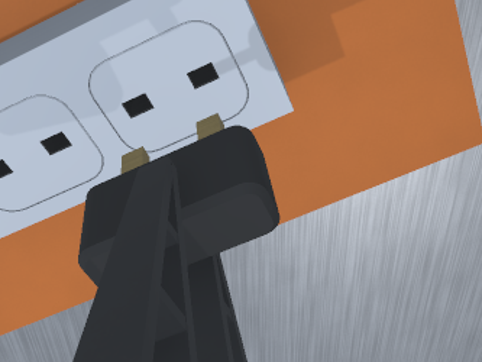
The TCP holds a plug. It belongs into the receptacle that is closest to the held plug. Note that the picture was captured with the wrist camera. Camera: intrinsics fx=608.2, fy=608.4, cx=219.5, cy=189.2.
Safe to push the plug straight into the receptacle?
Yes. It's lined up and straight, so guide it straight in.
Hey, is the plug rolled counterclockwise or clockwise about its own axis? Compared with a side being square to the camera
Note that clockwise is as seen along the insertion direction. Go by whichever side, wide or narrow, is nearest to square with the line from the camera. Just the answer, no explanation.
counterclockwise
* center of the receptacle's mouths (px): [170, 91]
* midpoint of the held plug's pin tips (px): [172, 139]
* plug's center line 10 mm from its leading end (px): [173, 160]
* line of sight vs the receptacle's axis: 28°
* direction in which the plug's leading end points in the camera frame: [-0.09, -0.61, 0.79]
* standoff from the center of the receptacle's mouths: 2.67 cm
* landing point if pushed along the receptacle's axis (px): [170, 90]
